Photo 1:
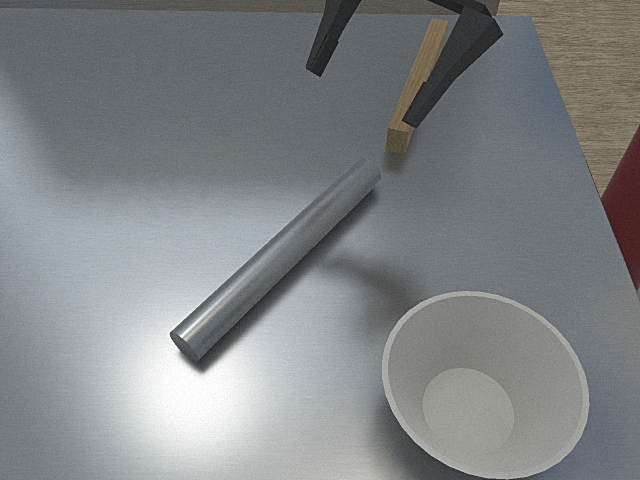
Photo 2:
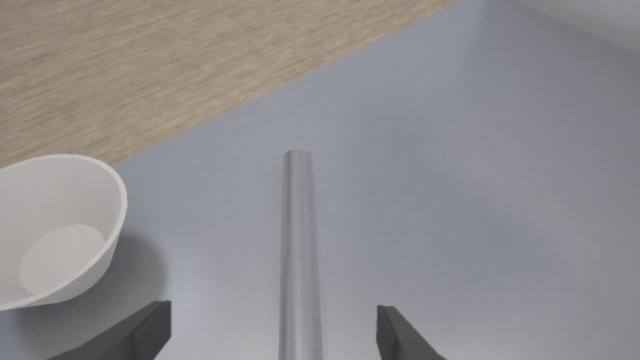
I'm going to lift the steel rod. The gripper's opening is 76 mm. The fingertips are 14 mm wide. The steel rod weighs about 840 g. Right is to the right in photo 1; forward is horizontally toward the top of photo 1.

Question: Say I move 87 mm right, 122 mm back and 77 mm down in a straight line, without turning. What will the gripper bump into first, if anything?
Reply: The bowl
